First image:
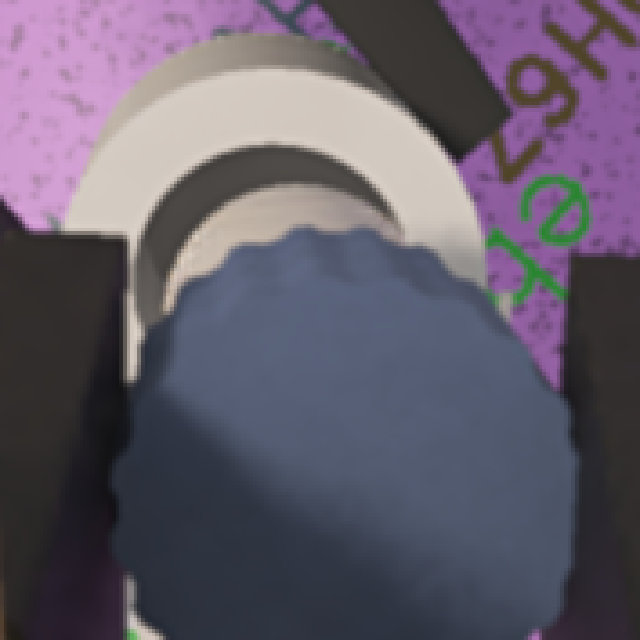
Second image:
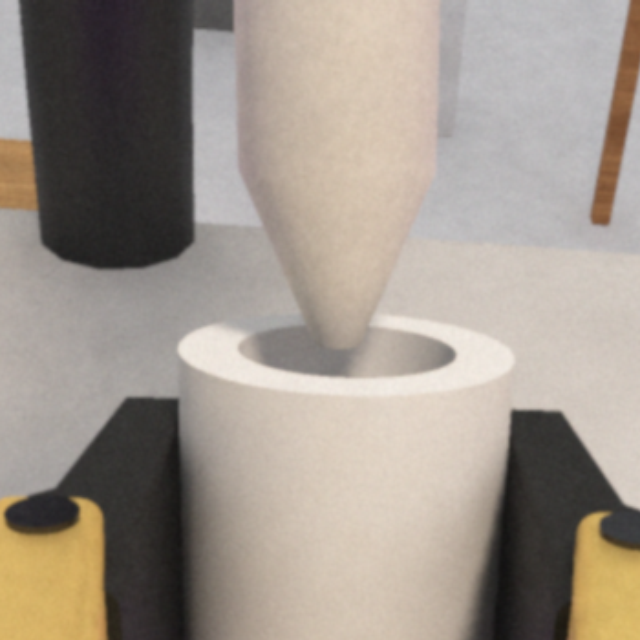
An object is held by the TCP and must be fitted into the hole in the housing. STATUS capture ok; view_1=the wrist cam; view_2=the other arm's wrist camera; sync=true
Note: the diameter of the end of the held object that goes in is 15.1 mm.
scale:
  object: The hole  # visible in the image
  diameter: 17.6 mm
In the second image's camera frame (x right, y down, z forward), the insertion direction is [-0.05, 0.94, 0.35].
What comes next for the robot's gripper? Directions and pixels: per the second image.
It's lined up and straight, so slide it straight in.
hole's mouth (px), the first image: (273, 282)
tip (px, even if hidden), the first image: (287, 279)
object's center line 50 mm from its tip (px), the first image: (337, 459)
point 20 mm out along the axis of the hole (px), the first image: (281, 347)
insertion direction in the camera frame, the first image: [-0.12, -0.20, 0.97]
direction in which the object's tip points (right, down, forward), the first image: [-0.14, -0.18, 0.97]
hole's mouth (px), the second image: (347, 349)
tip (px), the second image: (337, 343)
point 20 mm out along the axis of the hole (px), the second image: (355, 87)
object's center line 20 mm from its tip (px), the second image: (337, 81)
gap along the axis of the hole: 0.4 mm
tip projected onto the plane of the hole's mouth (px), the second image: (337, 347)
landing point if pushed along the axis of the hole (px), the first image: (287, 278)

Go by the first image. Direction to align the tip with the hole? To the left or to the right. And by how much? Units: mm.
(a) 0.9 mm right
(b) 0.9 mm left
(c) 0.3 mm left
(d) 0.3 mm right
b

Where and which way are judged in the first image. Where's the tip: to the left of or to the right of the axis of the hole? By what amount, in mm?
right, 0.9 mm
